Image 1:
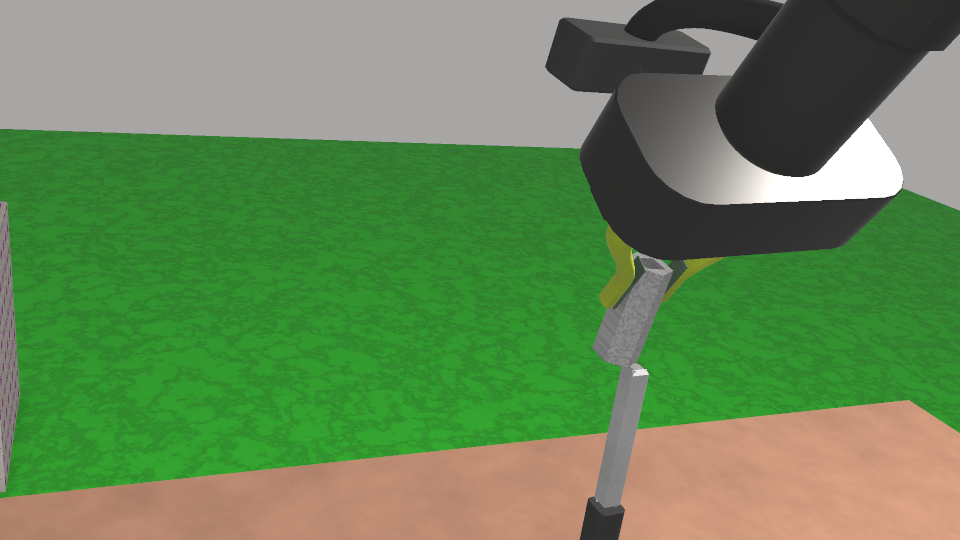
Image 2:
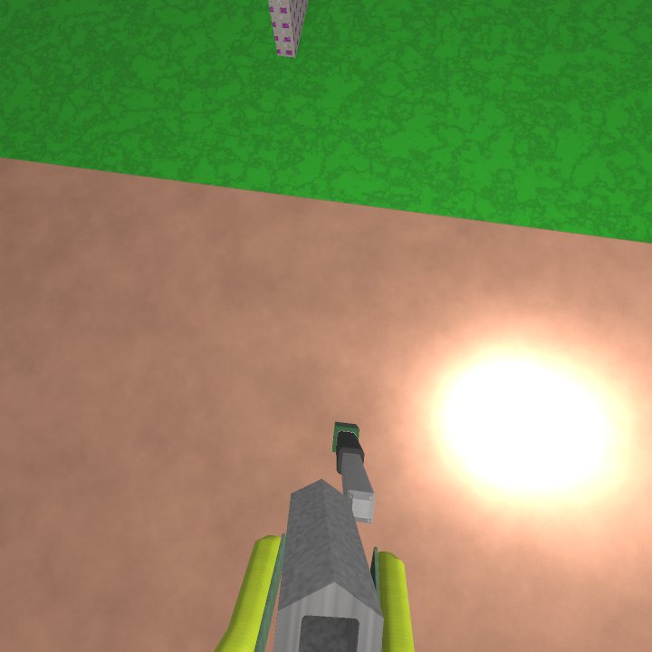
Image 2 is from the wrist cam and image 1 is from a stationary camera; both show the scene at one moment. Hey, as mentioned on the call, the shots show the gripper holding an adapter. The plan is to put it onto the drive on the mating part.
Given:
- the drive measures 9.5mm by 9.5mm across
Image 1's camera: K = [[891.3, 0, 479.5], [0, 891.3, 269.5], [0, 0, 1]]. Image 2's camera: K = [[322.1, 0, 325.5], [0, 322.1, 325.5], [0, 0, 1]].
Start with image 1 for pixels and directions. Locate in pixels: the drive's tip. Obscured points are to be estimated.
(636, 366)
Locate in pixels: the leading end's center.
(614, 355)
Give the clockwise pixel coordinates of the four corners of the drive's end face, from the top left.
(624, 363), (638, 361), (647, 369), (633, 371)
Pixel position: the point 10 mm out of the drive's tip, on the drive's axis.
(640, 347)
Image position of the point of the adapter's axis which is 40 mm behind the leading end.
(645, 276)
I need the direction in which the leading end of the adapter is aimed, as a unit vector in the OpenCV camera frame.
[-0.26, 0.88, 0.40]
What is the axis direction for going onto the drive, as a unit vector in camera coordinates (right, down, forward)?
[-0.13, 0.92, 0.36]
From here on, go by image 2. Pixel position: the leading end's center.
(318, 513)
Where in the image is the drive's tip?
(360, 508)
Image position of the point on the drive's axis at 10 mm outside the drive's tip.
(362, 520)
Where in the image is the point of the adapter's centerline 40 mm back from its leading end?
(325, 617)
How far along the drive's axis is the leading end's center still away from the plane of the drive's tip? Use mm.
7.5 mm
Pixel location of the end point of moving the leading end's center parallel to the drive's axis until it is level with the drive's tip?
(319, 505)
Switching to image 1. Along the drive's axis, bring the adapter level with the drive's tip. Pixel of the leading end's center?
(611, 370)
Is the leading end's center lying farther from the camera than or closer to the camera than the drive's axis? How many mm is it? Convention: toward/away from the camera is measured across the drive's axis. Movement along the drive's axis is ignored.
Closer, 9.0 mm
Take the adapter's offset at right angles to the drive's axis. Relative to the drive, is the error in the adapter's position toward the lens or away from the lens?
Toward the lens
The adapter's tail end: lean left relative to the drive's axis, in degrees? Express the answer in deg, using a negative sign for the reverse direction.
-8.5
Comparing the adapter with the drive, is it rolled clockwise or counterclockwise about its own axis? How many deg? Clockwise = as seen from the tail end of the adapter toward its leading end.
Counterclockwise, 0.5°
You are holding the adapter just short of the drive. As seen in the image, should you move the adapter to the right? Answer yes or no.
Yes
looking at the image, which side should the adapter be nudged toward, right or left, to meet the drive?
right
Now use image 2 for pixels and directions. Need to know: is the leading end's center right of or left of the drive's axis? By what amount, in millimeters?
Left, 13.6 mm
